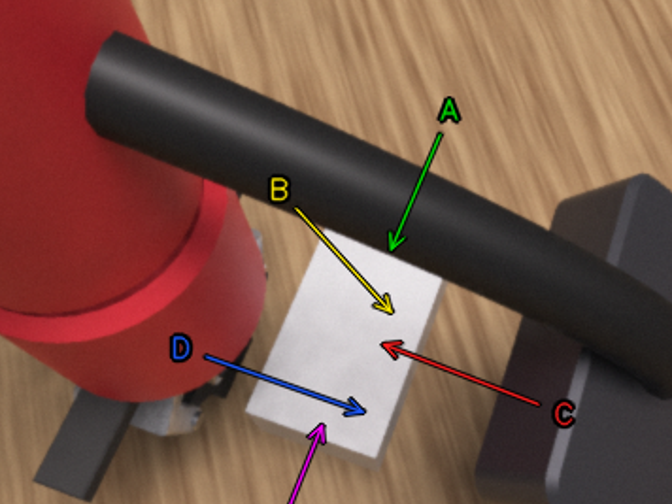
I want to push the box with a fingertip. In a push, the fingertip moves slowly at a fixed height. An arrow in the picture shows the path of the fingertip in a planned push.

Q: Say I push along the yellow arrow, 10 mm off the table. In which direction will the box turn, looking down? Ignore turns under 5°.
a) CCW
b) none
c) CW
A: c
